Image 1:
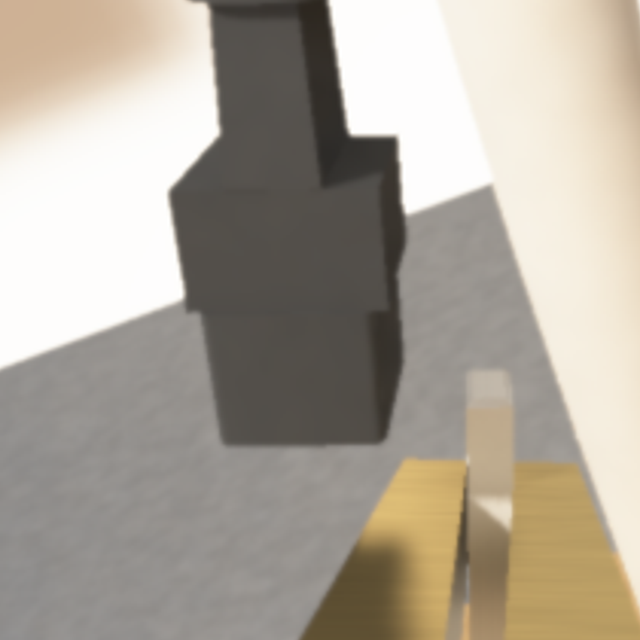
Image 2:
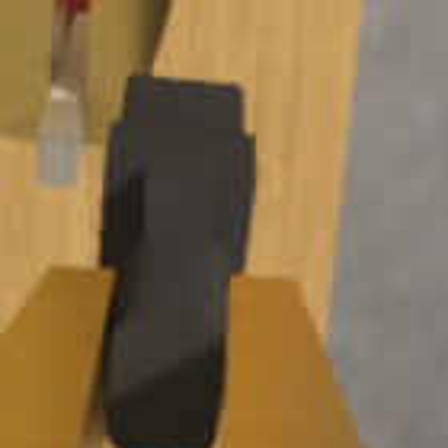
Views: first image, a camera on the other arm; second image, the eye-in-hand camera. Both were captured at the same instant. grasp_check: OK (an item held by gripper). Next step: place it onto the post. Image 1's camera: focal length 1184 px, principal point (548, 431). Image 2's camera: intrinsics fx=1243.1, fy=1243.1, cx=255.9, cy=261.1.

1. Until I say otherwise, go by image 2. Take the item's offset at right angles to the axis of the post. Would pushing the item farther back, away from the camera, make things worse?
No
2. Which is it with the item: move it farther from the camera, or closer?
Move it farther from the camera, 6.6 mm.
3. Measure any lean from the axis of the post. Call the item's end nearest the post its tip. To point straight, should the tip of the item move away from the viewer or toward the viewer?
toward
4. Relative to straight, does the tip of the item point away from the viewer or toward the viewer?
away
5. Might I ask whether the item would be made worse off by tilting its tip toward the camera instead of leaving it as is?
No
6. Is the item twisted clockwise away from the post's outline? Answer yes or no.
Yes
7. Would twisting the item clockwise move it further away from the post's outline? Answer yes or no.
Yes
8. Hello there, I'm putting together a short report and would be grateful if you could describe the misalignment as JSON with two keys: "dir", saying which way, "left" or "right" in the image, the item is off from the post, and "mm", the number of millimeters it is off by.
{"dir": "right", "mm": 13.7}
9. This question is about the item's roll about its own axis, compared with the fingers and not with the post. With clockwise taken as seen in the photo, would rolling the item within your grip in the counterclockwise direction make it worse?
No
